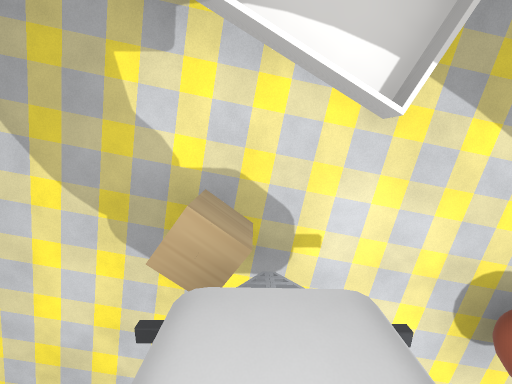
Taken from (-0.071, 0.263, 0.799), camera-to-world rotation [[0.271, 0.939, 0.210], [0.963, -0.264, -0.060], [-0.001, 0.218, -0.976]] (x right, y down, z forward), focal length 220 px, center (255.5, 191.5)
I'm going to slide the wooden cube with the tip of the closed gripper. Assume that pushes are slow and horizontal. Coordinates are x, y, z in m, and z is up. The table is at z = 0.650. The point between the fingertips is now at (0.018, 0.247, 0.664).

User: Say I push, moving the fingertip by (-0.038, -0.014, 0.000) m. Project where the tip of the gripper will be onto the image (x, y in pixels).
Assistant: (232, 232)

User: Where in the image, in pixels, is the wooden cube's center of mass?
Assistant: (206, 240)

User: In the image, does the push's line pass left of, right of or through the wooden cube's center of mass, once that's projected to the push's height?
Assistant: Right of it

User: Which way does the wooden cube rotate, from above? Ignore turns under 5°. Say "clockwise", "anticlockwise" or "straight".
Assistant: anticlockwise

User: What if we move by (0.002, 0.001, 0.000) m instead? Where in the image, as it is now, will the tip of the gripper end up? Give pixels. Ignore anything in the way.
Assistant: (270, 280)

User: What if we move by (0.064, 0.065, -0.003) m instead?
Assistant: (374, 327)

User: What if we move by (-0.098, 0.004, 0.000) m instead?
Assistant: (231, 134)

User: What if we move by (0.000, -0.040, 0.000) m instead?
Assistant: (212, 291)
